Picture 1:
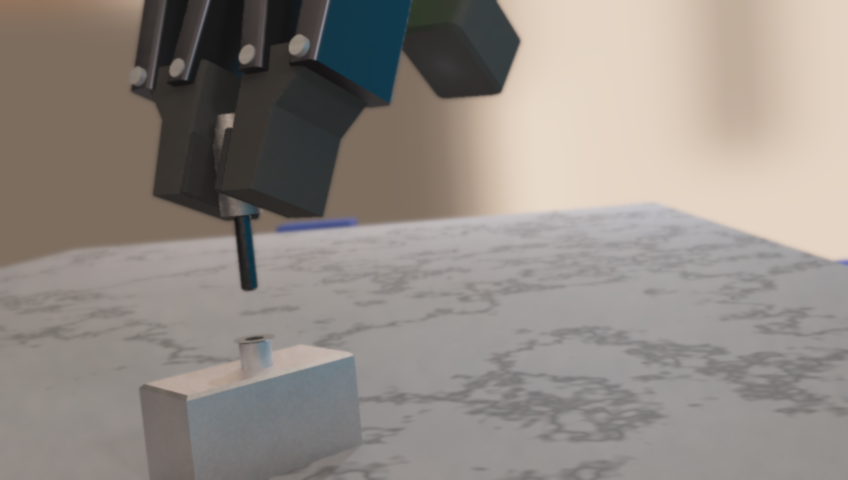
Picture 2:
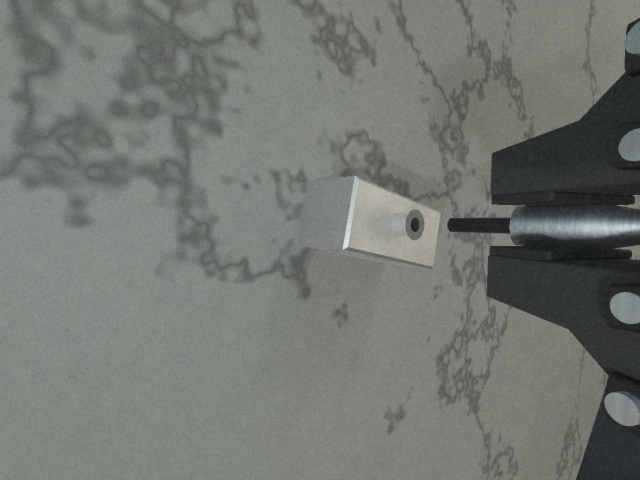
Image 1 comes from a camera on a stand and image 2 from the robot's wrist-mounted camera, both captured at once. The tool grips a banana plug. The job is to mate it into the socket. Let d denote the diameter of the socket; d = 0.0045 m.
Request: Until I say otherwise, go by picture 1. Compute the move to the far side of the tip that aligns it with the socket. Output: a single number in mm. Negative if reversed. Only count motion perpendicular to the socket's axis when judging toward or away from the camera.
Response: 0.0
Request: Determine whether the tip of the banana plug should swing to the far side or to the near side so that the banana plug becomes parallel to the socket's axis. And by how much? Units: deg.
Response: 0°
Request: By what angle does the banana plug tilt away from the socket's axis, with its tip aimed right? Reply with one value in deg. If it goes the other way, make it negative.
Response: 0
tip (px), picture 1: (249,290)
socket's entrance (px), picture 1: (254,338)
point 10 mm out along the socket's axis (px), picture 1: (250,296)
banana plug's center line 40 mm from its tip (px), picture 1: (231,119)
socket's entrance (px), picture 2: (415,224)
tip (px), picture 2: (449,224)
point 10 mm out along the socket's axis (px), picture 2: (444,225)
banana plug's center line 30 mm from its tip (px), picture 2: (578,226)
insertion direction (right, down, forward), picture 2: [-0.63, -0.05, 0.78]
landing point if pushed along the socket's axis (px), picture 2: (414,224)
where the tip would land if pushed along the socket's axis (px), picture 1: (255,338)
